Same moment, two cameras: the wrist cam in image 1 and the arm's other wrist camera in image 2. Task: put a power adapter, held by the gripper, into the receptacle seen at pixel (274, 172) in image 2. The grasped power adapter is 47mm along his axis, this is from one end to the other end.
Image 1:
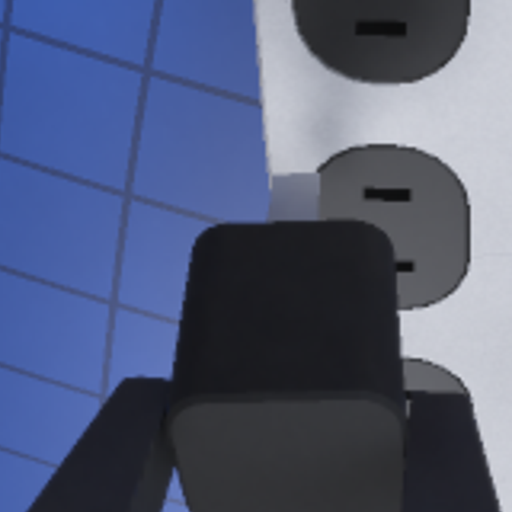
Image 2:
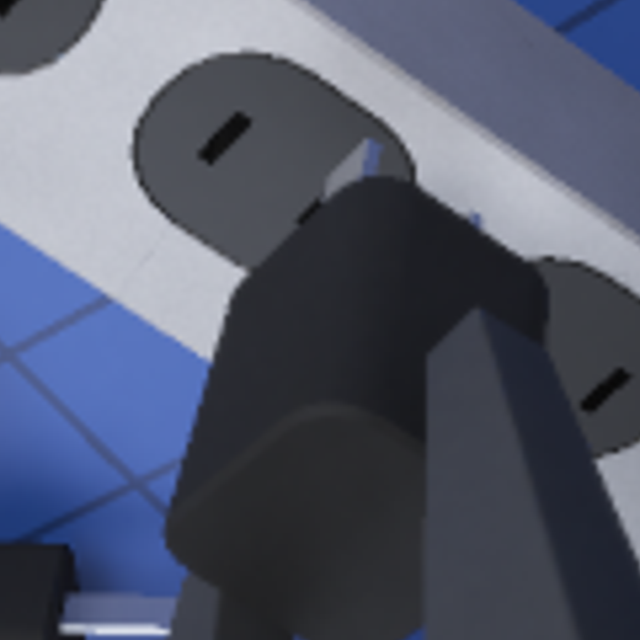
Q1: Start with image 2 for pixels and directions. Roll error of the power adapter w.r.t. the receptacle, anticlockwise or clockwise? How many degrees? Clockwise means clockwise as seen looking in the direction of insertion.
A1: anticlockwise, 0.4 degrees
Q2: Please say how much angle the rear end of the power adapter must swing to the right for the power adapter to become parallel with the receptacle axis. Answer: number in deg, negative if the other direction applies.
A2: +5.5
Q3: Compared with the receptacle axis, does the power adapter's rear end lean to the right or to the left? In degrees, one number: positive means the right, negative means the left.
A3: -5.5
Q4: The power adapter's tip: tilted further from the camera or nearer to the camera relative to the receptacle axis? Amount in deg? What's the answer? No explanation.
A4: nearer, 4.2 degrees
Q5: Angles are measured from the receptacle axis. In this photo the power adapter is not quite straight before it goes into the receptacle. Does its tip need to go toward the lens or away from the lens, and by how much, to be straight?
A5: Away from the lens, 4.2°
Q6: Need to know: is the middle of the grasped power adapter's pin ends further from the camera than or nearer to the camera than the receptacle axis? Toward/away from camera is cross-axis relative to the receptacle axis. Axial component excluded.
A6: nearer
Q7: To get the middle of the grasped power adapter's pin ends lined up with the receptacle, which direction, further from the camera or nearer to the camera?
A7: further
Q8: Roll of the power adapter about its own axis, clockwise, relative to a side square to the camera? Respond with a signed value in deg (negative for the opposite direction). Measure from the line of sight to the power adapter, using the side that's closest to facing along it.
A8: +30.8
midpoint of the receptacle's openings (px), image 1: [388, 231]
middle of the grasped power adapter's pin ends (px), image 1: [300, 215]
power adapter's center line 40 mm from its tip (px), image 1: [293, 427]
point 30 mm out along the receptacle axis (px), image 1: [370, 366]
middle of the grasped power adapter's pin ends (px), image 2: [406, 195]
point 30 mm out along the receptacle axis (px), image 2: [252, 350]
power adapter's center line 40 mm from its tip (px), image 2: [353, 485]
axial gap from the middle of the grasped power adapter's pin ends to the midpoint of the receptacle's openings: 9.0 mm
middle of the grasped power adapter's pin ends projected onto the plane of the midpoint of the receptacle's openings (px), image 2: [407, 147]
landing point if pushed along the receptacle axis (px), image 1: [310, 180]
